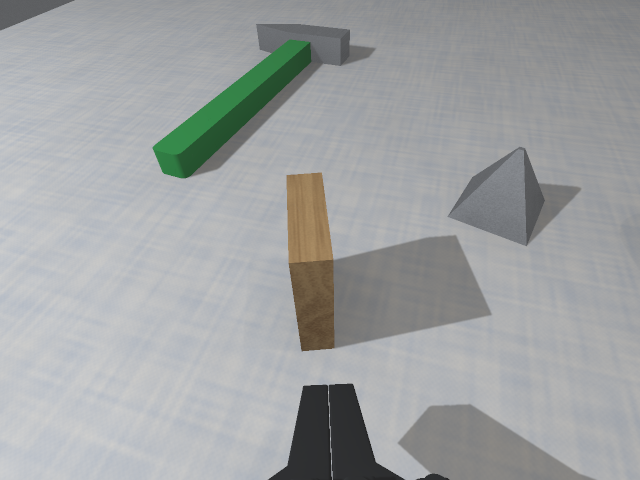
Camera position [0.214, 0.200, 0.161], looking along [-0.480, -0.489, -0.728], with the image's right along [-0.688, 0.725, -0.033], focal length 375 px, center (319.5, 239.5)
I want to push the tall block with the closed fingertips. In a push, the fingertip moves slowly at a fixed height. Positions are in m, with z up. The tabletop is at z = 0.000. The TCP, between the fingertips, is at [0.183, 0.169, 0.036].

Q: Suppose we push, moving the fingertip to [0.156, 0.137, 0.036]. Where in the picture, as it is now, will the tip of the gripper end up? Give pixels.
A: [315, 299]

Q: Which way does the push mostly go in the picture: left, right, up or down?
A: up

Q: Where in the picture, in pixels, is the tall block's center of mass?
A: [311, 265]

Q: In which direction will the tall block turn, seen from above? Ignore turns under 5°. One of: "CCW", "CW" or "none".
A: none

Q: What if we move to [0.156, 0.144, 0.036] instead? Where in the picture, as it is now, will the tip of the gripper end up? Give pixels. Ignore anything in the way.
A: [329, 308]

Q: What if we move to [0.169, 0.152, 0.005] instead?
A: [324, 380]

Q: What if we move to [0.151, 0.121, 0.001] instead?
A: [303, 314]

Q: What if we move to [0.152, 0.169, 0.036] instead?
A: [388, 343]
